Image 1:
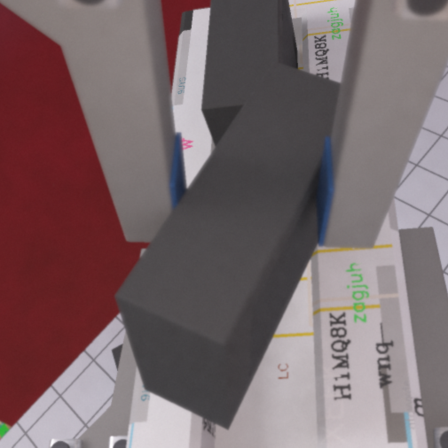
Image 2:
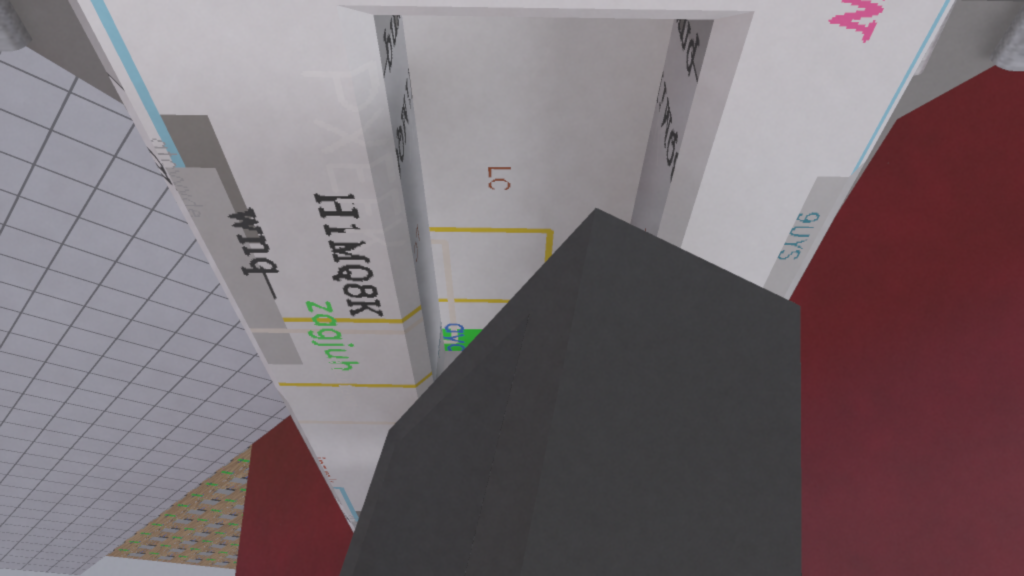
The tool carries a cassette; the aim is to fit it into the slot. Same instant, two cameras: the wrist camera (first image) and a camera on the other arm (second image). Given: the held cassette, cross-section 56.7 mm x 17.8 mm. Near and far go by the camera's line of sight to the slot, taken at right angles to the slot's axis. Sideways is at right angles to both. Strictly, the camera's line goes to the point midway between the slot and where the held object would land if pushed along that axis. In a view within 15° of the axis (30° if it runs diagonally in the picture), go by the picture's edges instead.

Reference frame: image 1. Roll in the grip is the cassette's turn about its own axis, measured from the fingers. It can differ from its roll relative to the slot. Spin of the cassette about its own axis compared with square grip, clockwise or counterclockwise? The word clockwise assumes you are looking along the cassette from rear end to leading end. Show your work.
Across its leading end, its midline runs from [212, 274] to [288, 305]
Square in the fingers, that would run from [208, 288] to [291, 290]
So it's rolled about 24° clockwise
Final answer: Clockwise
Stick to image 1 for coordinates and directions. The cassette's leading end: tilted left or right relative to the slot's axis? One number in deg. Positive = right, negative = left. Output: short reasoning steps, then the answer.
Leading end at [249, 289]
30 mm back along its center line: [252, 207]
If it were straight, that would be at [217, 214]
The difference has a component of 35.4 px right
At about 5.68 px/mm, that's 35.4 / 5.68 = 6.2 mm
Its rear end leans asin(6.2 / 30) = 12° that way, so its leading end points left
Final answer: -12
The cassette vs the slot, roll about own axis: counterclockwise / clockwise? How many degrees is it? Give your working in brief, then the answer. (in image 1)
Across its leading end, its midline runs from [212, 274] to [288, 305]
Matched to the slot, that would run from [208, 288] to [291, 290]
So it's rolled about 24° clockwise
Final answer: Clockwise, 24 degrees
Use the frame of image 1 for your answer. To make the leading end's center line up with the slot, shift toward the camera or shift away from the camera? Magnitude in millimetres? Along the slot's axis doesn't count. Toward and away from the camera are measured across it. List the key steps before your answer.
Image 1: leading end at [249, 289], slot at [258, 330]
Image 2: leading end at [537, 382], slot at [530, 302]
Let g be the gap along the axis, d the offset away from image 1's camera, and s the offset to the right in image 1
s ≈ 1.9 mm
In image 1 it looks 8.4 mm out along the axis: 0.42 g + 0.91 d - 0.02 s = 8.4
In image 2 it looks 8.4 mm out along the axis: 0.82 g + 0.54 d + 0.21 s = 8.4
Solving: g = 5.2 mm, d = 6.9 mm
Final answer: Toward, 6.9 mm
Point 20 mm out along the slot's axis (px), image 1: [238, 289]
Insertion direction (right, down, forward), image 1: [0.18, 0.57, 0.80]
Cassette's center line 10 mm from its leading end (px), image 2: [517, 473]
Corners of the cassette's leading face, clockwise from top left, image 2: [596, 203], [800, 301], [507, 471], [389, 427]
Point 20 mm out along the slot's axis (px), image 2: [531, 495]
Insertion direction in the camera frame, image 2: [0.01, -0.80, 0.60]
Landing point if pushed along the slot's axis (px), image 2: [537, 339]
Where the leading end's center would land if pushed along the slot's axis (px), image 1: [254, 300]
